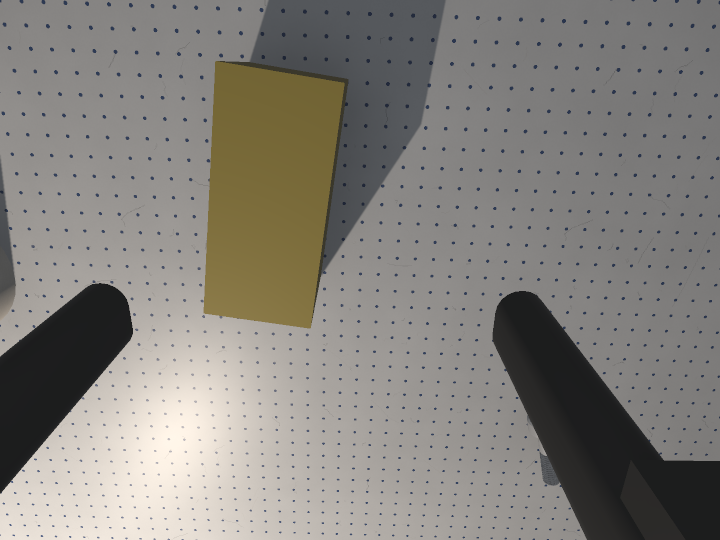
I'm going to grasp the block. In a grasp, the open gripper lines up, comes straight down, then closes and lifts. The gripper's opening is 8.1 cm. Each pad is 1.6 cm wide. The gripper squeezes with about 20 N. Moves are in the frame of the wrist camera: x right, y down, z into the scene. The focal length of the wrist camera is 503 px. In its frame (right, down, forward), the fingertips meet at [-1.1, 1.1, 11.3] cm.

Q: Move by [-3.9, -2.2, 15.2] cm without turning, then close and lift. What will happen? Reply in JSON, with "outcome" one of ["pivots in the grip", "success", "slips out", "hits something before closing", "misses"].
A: {"outcome": "success"}
